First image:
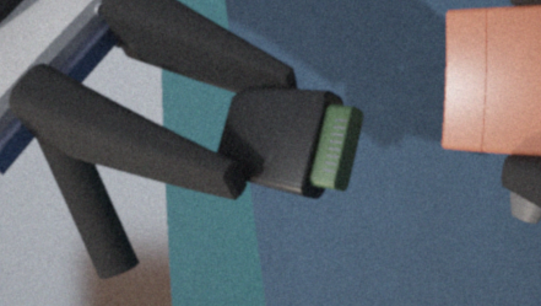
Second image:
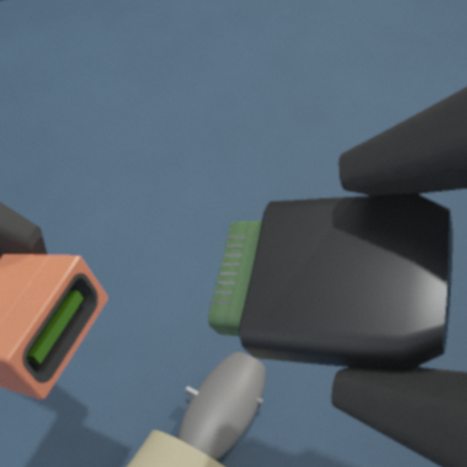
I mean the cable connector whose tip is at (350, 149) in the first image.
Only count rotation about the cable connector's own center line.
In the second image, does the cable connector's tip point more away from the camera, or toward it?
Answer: away

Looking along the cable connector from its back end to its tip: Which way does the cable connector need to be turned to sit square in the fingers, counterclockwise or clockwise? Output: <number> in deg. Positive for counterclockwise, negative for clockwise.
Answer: 24.5

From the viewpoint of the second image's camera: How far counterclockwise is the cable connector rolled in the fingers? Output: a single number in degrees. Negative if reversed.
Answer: -24.5

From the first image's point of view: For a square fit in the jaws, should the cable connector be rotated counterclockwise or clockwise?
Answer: clockwise
